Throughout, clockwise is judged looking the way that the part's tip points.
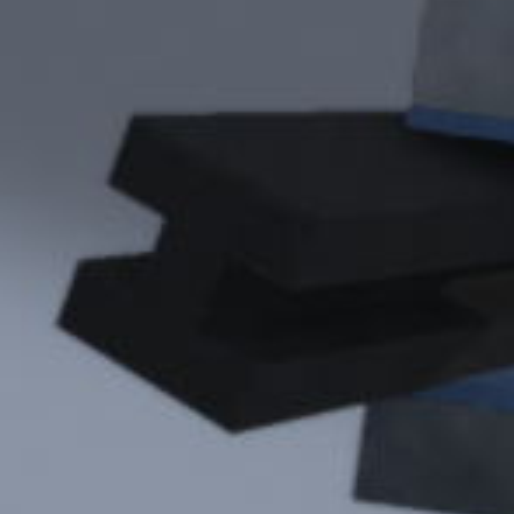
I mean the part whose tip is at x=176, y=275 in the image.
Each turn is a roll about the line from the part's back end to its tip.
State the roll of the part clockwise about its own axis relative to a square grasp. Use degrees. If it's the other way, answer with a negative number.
-16
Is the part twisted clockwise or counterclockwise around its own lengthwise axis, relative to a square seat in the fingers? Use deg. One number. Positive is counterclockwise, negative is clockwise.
16
